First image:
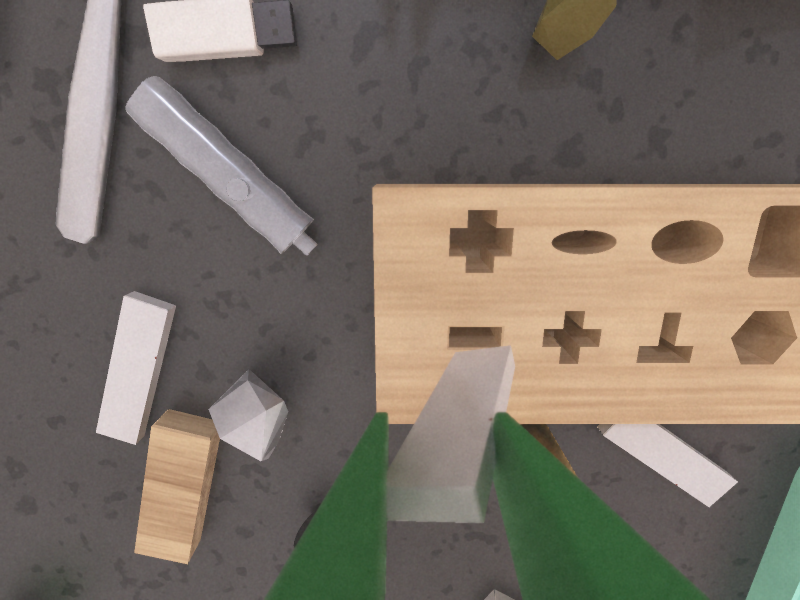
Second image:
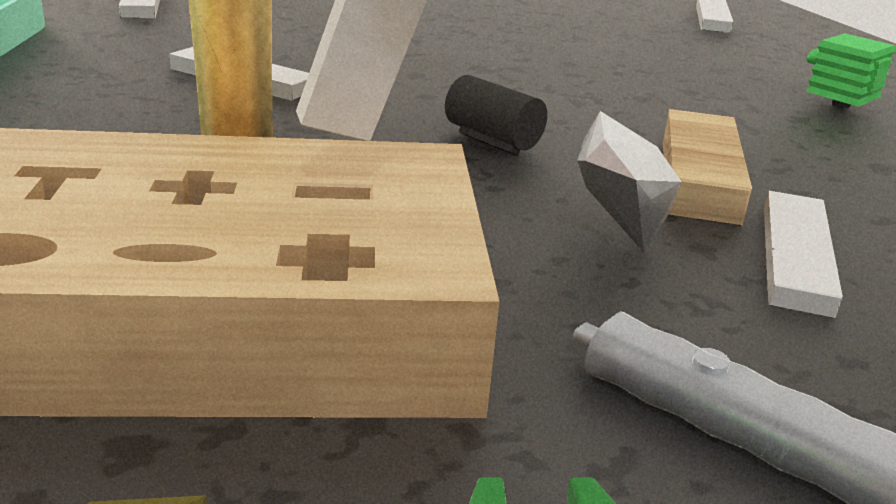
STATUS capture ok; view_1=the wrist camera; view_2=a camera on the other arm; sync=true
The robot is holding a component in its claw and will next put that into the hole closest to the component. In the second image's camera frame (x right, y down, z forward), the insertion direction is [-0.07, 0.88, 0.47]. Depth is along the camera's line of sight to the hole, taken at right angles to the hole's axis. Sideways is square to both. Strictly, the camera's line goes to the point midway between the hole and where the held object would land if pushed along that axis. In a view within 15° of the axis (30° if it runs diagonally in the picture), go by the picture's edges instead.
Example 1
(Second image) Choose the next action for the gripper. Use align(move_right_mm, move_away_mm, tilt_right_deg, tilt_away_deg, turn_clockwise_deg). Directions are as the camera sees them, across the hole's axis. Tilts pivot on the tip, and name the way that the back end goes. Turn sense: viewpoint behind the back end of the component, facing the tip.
align(0.1, -0.1, -19, 3, 15)
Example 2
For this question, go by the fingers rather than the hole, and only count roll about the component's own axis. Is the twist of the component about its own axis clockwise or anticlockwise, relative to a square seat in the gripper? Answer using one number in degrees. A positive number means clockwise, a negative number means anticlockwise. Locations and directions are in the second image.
-15
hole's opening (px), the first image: (475, 338)
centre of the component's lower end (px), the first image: (484, 358)
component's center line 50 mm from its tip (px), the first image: (449, 451)
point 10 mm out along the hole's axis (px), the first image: (480, 350)
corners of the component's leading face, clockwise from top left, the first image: (455, 351), (510, 344), (515, 365), (460, 371)
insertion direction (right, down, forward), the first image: [0.00, -0.30, 0.95]
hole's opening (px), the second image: (333, 190)
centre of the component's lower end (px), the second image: (332, 127)
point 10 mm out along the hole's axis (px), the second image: (333, 152)
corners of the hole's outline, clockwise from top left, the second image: (296, 183), (370, 185), (370, 198), (294, 196)
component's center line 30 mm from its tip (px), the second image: (378, 6)
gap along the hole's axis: 16.1 mm
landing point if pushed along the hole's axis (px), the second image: (332, 190)
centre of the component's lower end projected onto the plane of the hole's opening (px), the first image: (475, 338)
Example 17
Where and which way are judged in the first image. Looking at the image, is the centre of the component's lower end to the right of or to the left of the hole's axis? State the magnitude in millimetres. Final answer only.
0.0 mm
